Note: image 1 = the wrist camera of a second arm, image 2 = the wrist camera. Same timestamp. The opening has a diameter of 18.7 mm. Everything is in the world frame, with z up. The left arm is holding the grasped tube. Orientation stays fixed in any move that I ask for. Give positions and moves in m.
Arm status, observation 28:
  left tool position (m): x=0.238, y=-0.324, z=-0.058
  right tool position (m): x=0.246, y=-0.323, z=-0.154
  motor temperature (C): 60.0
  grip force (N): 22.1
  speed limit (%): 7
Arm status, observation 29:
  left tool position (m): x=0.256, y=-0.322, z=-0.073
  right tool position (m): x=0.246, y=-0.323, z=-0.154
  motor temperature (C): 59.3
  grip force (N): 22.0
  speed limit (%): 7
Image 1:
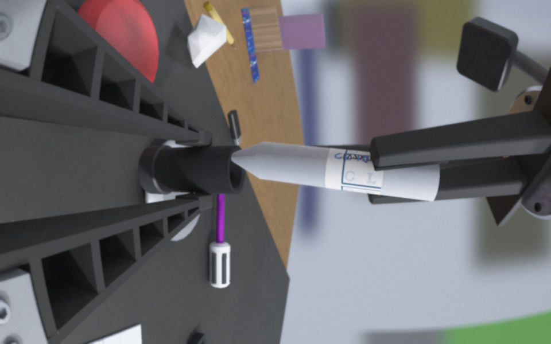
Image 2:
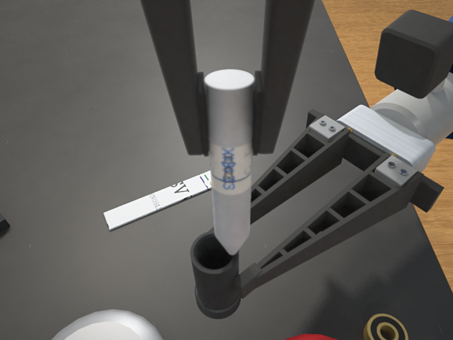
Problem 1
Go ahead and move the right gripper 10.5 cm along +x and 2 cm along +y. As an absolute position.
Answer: x=0.351, y=-0.303, z=-0.154
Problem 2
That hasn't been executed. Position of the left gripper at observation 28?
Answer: x=0.238, y=-0.324, z=-0.058
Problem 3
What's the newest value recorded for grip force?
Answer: 22.0 N
